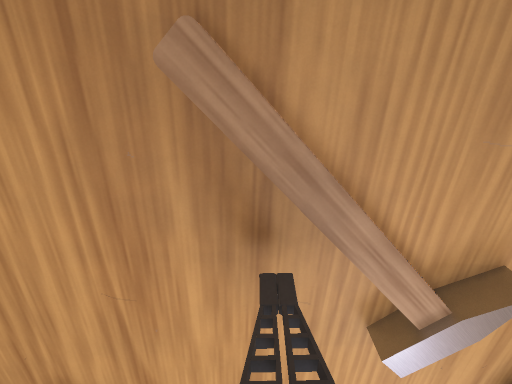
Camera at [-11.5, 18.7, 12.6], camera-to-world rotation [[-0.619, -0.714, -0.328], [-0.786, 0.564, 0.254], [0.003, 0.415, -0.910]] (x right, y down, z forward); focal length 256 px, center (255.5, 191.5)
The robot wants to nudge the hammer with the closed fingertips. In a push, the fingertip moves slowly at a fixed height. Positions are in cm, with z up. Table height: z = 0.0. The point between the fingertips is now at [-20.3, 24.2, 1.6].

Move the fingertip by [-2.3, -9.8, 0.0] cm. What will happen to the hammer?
It slides, and turns clockwise by about 45° (seen from above).
